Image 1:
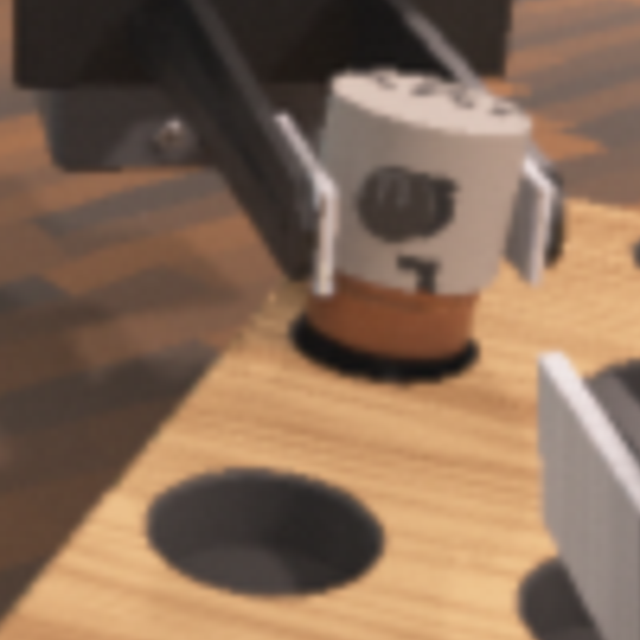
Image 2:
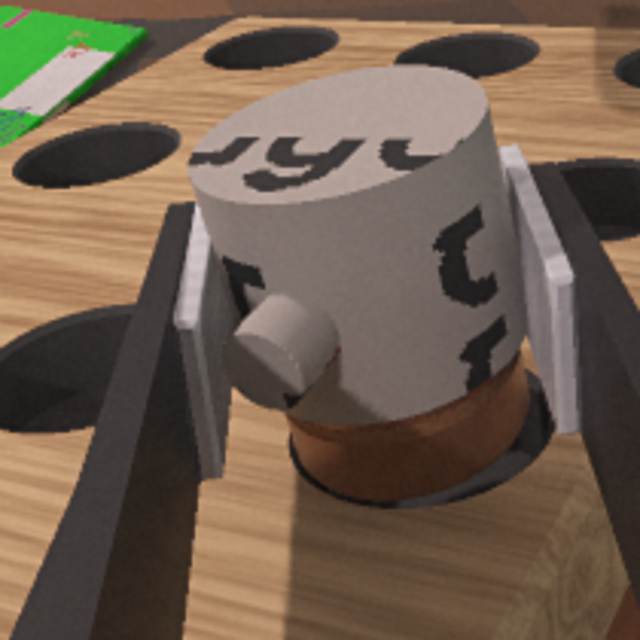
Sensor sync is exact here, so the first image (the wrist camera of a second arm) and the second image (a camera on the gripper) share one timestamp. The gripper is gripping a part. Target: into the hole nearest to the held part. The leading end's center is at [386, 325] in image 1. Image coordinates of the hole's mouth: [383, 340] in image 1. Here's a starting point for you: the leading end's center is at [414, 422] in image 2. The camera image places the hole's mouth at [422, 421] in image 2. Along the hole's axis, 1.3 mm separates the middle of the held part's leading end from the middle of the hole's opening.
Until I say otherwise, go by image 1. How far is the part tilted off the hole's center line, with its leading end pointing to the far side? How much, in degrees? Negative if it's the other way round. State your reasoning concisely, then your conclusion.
If it were straight, the part would be seen about 65° from end-on
It's seen about 69° from end-on
Its back end leans 69 - 65 = 4° to the far side, so its leading end points to the near side
Final answer: -4
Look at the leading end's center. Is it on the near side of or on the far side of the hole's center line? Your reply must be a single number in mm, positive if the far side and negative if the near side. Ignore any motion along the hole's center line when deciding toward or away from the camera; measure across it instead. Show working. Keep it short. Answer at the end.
Image 1: leading end at [386, 325], hole at [383, 340]
Image 2: leading end at [414, 422], hole at [422, 421]
Let g be the gap along the axis, d the offset away from image 1's camera, and s the offset to the right in image 1
s ≈ 0.1 mm
In image 1 it looks 2.0 mm out along the axis: 0.9 g + 0.43 d = 2.0
In image 2 it looks 0.0 mm out along the axis: 0.83 g - 0.53 d + 0.18 s = 0.0
Solving: g = 1.3 mm, d = 2.0 mm
Final answer: 2.0
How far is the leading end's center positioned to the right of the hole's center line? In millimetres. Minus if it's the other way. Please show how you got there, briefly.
Leading end at [386, 325], hole at [383, 340]
Gap along the axis ≈ 1.3 mm
Pushed straight in, it lands at [385, 334]
Its miss has a component of 0.8 px right
Scale that way ≈ 7.4 px/mm
Offset = 0.8 / 7.4 = 0.1 mm
Final answer: 0.1
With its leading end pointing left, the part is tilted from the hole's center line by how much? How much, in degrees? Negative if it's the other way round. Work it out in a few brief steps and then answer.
Leading end at [386, 325]
30 mm back along its center line: [430, 113]
If it were straight, that would be at [411, 114]
The difference has a component of 18.8 px right
At about 7.75 px/mm, that's 18.8 / 7.75 = 2.4 mm
Its back end leans asin(2.4 / 30) = 5° that way, so its leading end points left
Final answer: 5
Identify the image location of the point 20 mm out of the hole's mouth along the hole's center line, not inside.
[400, 201]
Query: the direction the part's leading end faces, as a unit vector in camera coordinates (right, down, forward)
[-0.18, 0.91, 0.36]
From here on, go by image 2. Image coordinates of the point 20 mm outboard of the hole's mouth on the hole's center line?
[397, 237]
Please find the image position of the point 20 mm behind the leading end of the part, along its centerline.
[367, 243]
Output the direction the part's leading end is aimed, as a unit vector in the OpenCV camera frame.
[0.20, 0.90, 0.39]
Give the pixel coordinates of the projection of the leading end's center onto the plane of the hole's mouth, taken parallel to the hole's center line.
[416, 433]
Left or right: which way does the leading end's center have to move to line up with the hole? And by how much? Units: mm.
0.8 mm right
